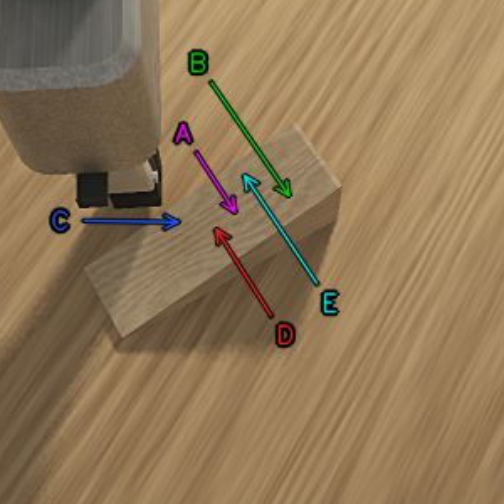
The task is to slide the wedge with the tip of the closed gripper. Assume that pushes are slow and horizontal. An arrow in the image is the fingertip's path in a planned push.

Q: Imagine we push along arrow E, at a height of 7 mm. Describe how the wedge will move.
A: It slides, and turns counterclockwise by about 40° (seen from above).
